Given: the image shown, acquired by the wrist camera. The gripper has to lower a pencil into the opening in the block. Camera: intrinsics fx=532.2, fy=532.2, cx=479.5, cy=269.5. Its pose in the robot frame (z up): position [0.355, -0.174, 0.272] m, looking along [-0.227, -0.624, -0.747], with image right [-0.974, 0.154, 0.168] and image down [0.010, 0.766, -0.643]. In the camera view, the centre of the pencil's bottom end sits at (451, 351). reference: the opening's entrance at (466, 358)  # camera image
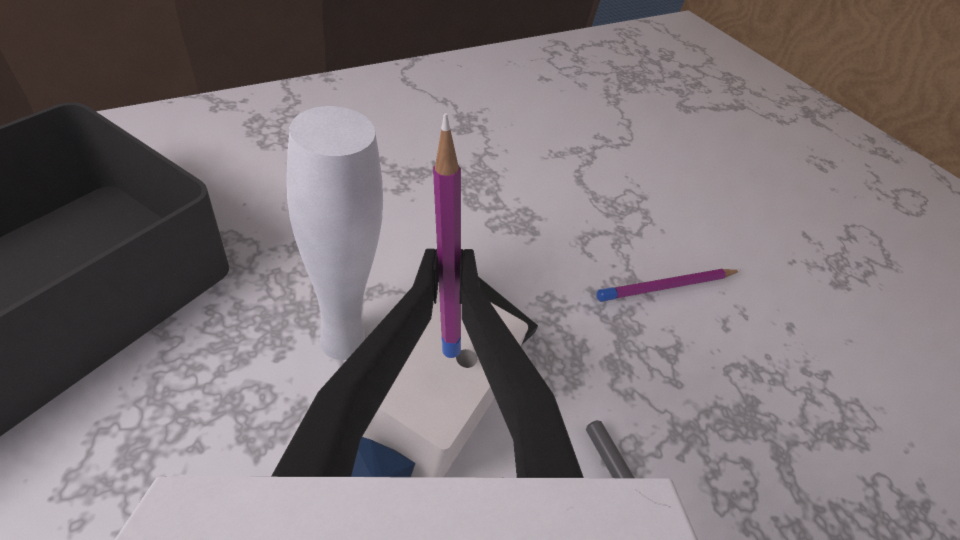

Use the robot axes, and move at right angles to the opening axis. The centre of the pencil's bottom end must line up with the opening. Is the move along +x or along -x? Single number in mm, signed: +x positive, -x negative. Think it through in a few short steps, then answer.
Move right ≈ 7.8 mm, along [-0.94, 0.35, 0.00]
Move to the far side ≈ 5.8 mm, along [-0.35, -0.94, 0.00]
x: 7.8 × -0.94 + 5.8 × -0.35 = -9.4 mm
So: -9.4

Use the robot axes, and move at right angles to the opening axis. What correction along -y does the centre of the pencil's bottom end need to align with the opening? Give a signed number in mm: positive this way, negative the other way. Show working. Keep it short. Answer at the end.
Move right ≈ 7.8 mm, along [-0.94, 0.35, 0.00]
Move to the far side ≈ 5.8 mm, along [-0.35, -0.94, 0.00]
y: 7.8 × 0.35 + 5.8 × -0.94 = -2.7 mm
So: 2.7

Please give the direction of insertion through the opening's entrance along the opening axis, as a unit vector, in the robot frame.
[0.00, 0.00, -1.00]

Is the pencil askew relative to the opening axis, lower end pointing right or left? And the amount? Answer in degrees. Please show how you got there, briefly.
Lower end at (451, 351)
50 mm back along its center line: (449, 282)
If it were straight, that would be at (468, 283)
The difference has a component of 17.8 px left
At about 2.57 px/mm, that's 17.8 / 2.57 = 6.9 mm
Its top leans asin(6.9 / 50) = 8° that way, so its lower end points right
So: 8° right

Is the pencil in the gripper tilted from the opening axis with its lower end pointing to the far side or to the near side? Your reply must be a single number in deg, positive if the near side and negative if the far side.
-2

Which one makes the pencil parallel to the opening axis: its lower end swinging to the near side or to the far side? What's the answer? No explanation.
Near side

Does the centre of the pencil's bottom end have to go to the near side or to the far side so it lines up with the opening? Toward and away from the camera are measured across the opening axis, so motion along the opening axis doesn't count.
Far side
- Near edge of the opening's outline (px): (464, 367)
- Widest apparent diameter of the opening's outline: 21 px
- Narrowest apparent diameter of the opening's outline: 18 px
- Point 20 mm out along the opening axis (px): (473, 335)
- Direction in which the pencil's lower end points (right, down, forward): [-0.03, 0.65, 0.76]
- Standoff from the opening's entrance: 11.9 mm
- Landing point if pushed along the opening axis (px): (448, 364)
